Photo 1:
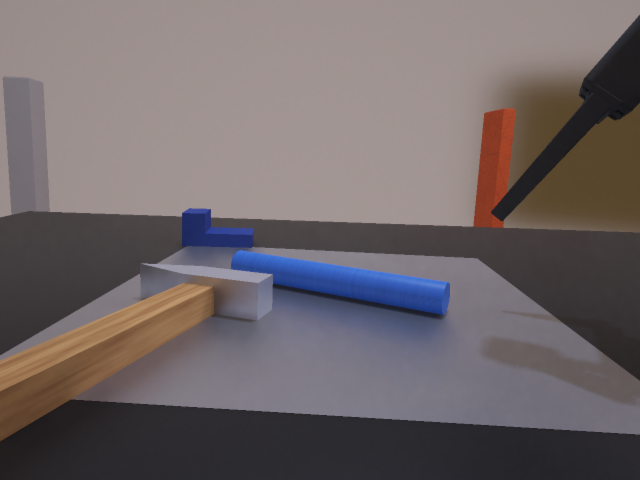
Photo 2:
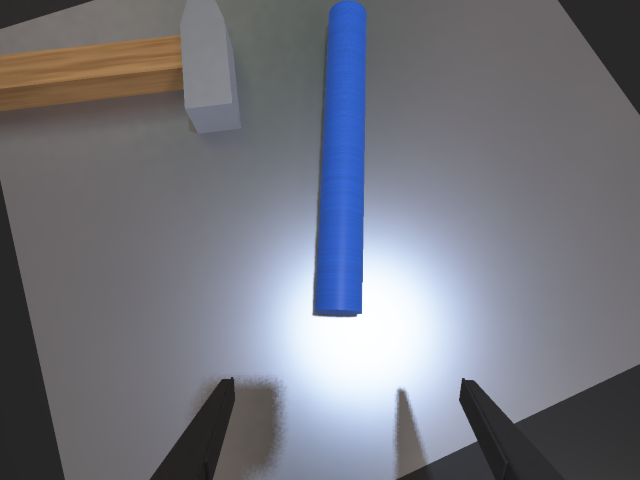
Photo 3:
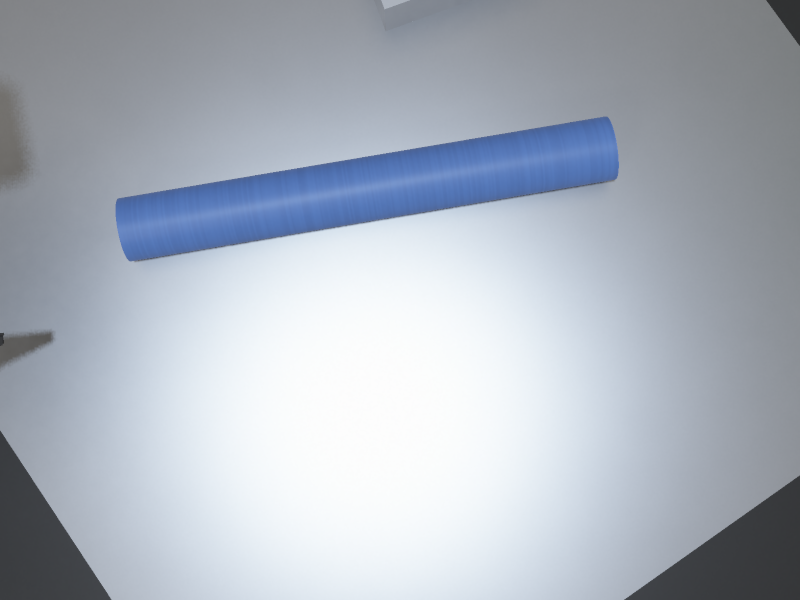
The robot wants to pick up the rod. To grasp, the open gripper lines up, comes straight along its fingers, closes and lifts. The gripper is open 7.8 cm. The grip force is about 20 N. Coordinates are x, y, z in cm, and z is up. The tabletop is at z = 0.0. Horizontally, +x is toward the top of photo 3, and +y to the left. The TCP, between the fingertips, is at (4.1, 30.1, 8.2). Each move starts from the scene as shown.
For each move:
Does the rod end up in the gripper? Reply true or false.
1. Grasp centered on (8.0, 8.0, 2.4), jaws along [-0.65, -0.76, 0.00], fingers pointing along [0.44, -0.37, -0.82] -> false
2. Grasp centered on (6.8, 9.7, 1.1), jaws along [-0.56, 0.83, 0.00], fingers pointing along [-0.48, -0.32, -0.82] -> false
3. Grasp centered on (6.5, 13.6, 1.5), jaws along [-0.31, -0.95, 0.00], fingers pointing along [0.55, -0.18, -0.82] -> false
